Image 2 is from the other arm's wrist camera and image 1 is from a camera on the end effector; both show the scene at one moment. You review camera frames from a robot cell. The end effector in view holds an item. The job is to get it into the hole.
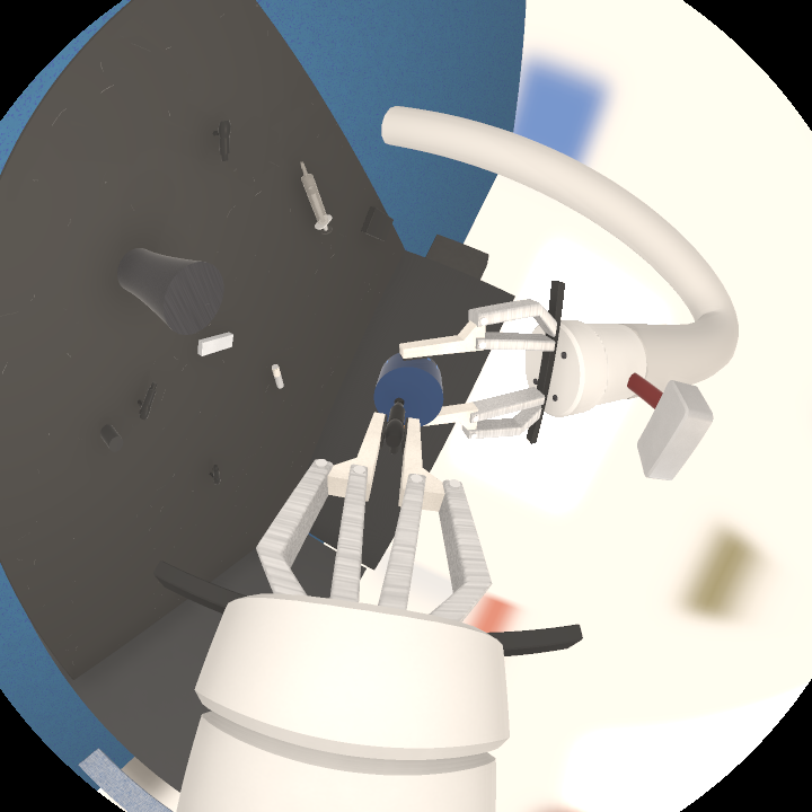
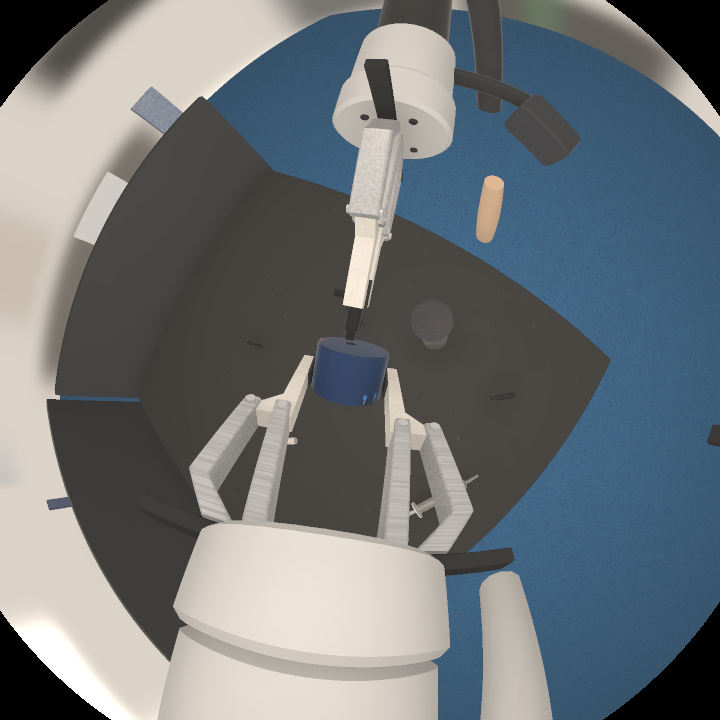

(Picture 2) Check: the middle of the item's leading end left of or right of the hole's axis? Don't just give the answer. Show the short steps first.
Tip at [349, 339], hole at [350, 343]
Gap along the axis ≈ 2.3 mm
Pushed straight in, it lands at [348, 343]
Its miss has a component of 2.1 px left
Scale that way ≈ 1.72 px/mm
Offset = 2.1 / 1.72 = 1.2 mm
Answer: Left
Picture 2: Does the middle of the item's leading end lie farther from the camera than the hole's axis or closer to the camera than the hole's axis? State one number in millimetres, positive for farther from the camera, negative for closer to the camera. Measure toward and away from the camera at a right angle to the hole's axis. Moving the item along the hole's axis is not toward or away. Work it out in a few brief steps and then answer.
Picture 2: tip at [349, 339], hole at [350, 343]
Picture 1: tip at [398, 406], hole at [399, 402]
Let g be the gap along the axis, d the offset away from picture 2's camera, and s the offset to the right in picture 2
s ≈ -1.2 mm
In picture 2 it looks 2.3 mm out along the axis: 0.98 g + 0.21 d = 2.3
In picture 1 it looks -0.1 mm across the axis (right is positive): -0.98 d - 0.18 s = -0.1
Solving: g = 2.3 mm, d = 0.3 mm
Answer: 0.3
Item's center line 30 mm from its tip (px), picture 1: [393, 435]
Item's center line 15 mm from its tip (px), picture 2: [354, 314]
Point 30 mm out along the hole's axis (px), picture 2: [360, 292]
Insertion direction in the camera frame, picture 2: [-0.19, 0.95, 0.26]
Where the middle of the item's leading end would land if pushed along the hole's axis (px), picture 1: [398, 404]
